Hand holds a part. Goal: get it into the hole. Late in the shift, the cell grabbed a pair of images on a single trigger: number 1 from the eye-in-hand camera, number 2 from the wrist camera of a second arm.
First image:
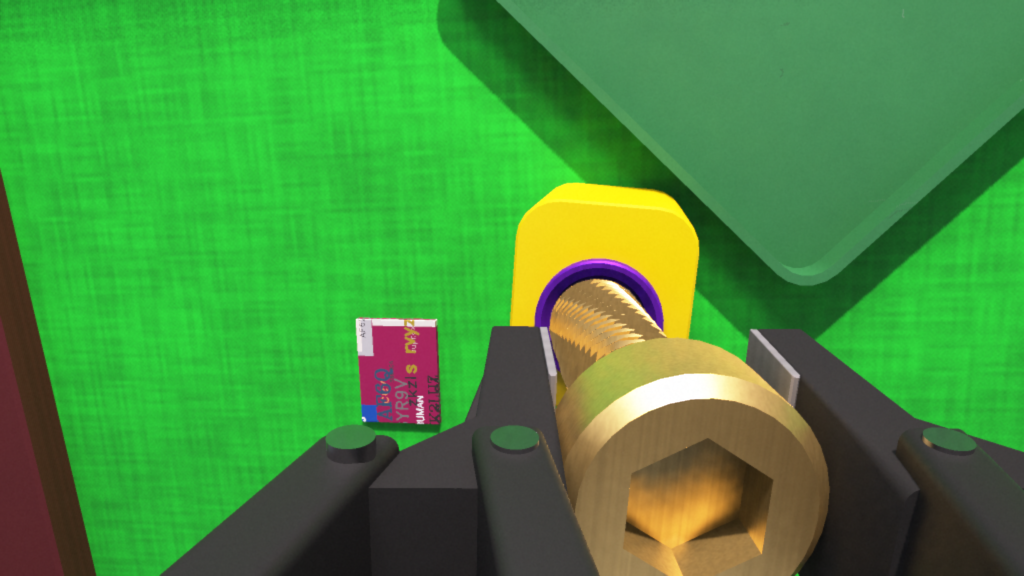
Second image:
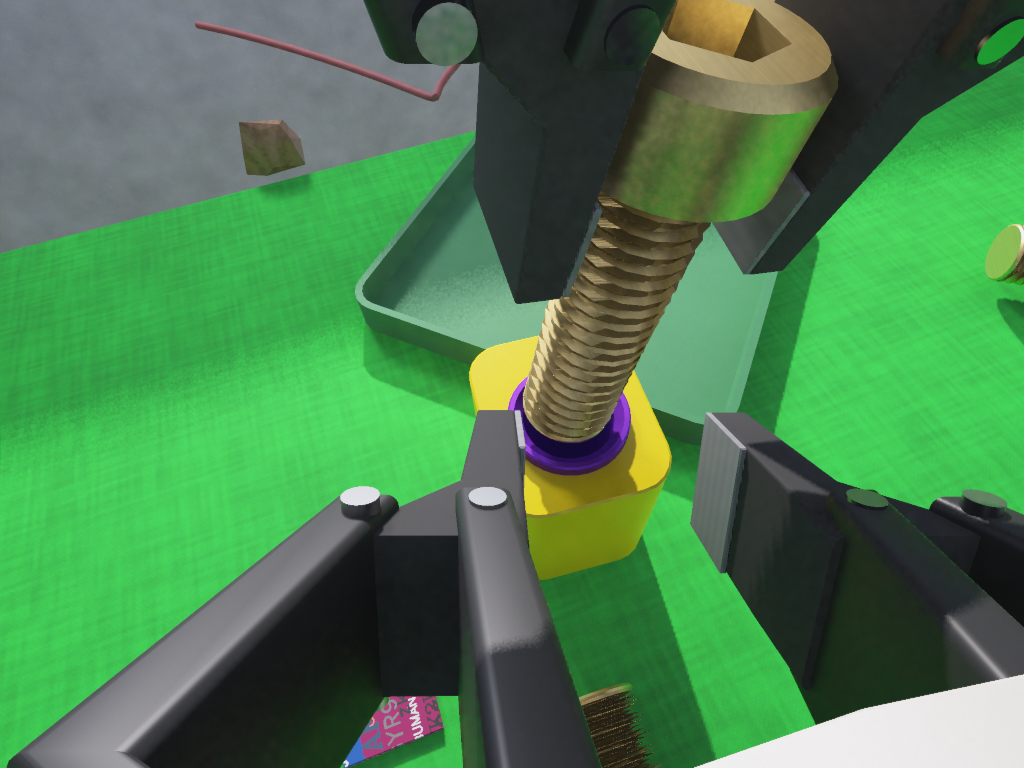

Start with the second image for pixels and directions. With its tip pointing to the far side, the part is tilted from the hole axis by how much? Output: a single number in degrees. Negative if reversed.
-4
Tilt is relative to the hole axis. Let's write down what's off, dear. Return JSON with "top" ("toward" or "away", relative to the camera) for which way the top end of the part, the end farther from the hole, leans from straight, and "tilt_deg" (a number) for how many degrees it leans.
{"top": "away", "tilt_deg": 4}
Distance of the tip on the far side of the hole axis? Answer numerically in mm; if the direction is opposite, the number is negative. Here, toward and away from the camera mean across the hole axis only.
0.4
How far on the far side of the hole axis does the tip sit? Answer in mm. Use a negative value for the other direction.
0.4
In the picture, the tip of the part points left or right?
left
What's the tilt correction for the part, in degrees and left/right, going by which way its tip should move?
10° right
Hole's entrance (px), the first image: x=598, y=324
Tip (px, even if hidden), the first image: x=594, y=323
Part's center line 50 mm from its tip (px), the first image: x=643, y=414
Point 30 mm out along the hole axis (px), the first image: x=591, y=368
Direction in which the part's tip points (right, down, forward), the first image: [-0.04, -0.23, 0.97]
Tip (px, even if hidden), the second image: x=565, y=406
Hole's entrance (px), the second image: x=568, y=412
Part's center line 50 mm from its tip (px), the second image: x=635, y=225
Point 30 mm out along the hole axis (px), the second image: x=576, y=327
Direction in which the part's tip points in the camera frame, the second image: [-0.14, 0.58, 0.80]
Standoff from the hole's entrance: 1.8 mm
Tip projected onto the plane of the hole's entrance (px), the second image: x=565, y=410
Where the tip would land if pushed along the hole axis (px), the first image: x=595, y=320
